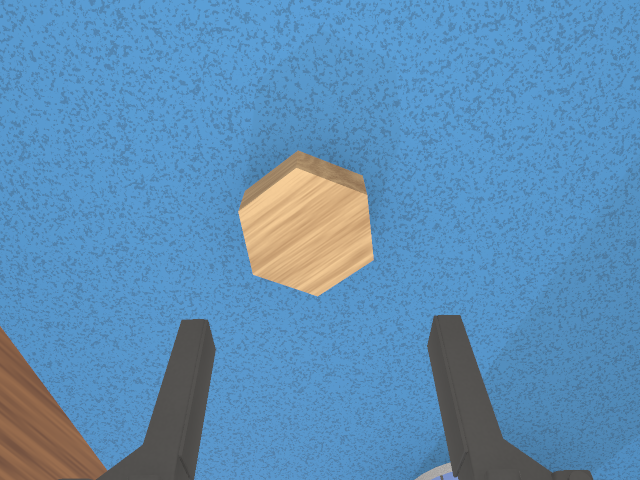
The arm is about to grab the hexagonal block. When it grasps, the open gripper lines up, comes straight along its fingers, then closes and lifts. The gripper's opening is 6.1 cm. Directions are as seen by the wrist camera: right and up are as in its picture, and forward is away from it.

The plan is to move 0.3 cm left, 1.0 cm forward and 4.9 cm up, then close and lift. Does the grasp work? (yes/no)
no
